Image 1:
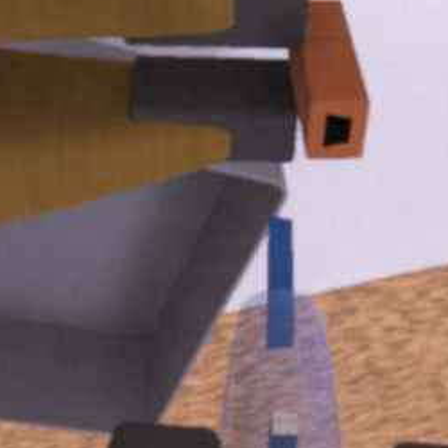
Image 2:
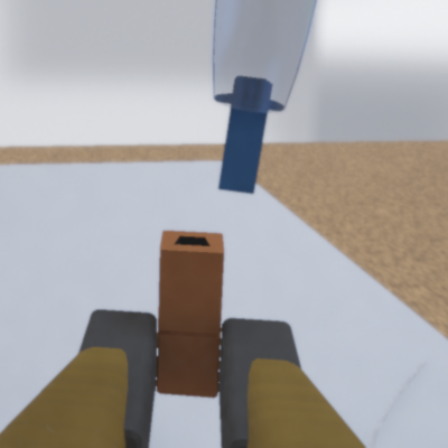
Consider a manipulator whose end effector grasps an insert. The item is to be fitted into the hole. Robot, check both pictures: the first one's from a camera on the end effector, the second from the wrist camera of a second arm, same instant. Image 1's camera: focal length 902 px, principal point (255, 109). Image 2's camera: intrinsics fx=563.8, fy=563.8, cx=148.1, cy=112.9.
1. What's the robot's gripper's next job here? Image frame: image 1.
Tilt the insert's tail end 6 deg right and 4 deg to the near side, pivoting on its tip. Move the insert 8.8 mm right and 3.7 mm to the near side. Then guide it straight in.
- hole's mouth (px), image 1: (337, 130)
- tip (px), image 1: (280, 228)
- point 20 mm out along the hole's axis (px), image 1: (364, 250)
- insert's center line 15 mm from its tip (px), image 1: (280, 340)
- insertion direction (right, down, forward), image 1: [-0.07, -0.62, 0.78]
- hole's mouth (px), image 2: (192, 240)
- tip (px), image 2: (235, 188)
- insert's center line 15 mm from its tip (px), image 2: (252, 77)
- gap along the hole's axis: 11.1 mm
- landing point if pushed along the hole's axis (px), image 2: (231, 266)
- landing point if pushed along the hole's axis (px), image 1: (271, 164)

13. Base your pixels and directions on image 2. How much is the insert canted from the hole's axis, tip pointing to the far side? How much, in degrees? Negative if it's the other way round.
+5

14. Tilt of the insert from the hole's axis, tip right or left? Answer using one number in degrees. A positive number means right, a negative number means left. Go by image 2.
-6

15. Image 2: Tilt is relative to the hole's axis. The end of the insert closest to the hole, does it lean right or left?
It leans left.
